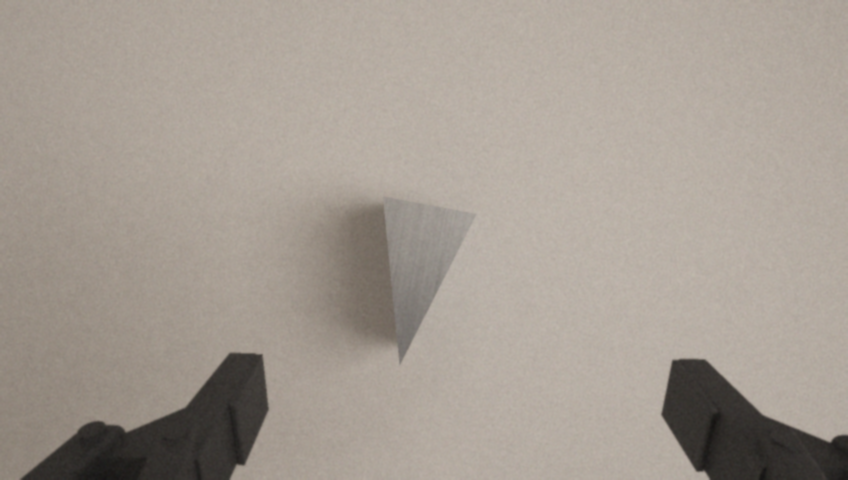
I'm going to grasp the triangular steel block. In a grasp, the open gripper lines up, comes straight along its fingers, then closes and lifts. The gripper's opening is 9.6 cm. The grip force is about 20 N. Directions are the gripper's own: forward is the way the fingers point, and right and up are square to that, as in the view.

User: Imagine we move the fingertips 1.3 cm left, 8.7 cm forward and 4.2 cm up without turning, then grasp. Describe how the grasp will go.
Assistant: The fingers miss it, and close on air.

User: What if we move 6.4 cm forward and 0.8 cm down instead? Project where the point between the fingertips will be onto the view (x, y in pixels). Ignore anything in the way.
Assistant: (453, 295)

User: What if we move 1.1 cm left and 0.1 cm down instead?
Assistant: (421, 387)

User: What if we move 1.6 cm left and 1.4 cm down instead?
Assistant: (398, 429)

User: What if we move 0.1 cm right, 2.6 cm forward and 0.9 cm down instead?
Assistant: (463, 358)
